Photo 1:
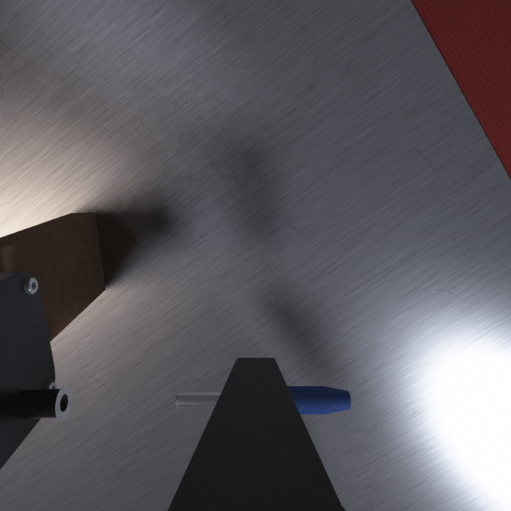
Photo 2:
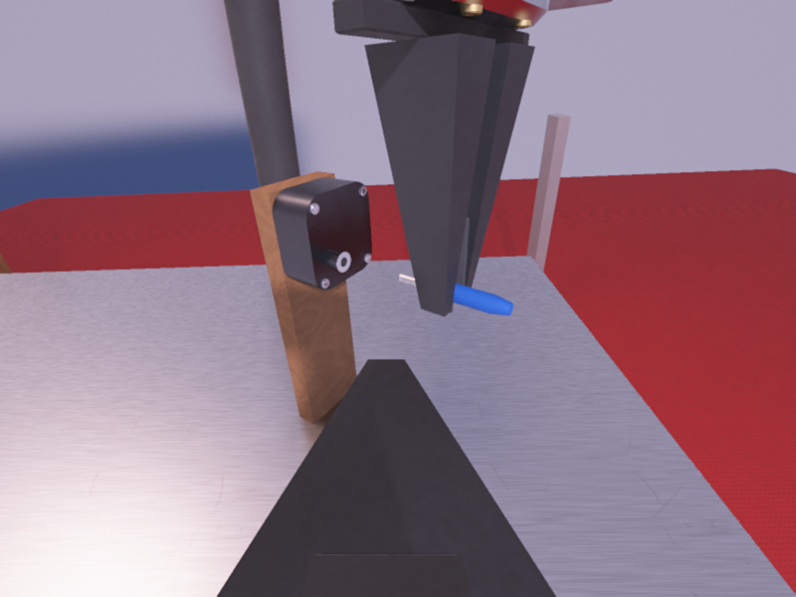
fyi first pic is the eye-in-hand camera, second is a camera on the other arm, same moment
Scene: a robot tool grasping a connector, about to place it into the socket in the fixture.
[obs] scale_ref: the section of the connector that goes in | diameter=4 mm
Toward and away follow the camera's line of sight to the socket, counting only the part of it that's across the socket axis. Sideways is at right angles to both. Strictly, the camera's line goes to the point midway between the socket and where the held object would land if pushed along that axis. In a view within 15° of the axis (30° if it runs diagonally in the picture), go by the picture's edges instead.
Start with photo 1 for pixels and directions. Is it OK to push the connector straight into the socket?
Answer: Yes. It's lined up and straight, so slide it straight in.

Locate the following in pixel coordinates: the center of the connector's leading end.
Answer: (176, 400)

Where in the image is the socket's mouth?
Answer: (63, 402)

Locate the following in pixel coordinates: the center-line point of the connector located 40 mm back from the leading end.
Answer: (318, 400)

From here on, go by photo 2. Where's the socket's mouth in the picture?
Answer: (343, 262)

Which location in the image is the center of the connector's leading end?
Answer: (400, 277)

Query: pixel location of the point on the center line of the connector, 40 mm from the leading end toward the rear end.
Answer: (488, 302)

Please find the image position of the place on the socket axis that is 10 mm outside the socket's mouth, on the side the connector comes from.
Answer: (360, 266)

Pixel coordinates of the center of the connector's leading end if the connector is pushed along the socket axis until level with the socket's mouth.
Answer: (343, 261)

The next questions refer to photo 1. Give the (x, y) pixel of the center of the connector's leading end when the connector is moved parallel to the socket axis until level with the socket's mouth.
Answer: (63, 403)
